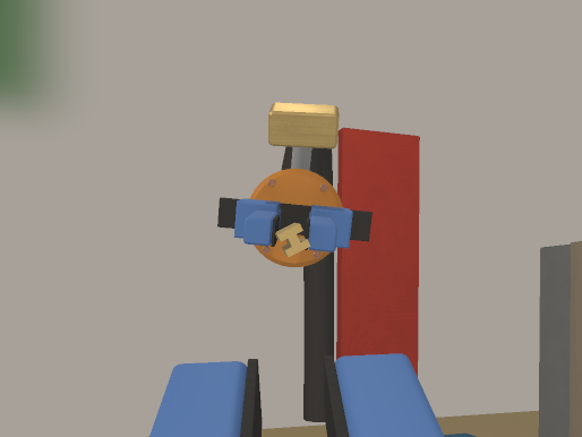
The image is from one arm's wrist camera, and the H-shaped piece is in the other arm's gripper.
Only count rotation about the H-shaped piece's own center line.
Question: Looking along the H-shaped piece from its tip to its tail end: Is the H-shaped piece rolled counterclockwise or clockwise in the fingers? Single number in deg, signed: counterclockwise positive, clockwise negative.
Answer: 32
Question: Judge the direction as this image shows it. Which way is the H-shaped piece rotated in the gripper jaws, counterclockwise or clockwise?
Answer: counterclockwise
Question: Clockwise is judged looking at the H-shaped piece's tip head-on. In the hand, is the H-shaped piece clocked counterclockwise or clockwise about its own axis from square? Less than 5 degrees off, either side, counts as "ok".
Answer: counterclockwise
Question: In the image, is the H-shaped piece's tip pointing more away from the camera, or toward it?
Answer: toward
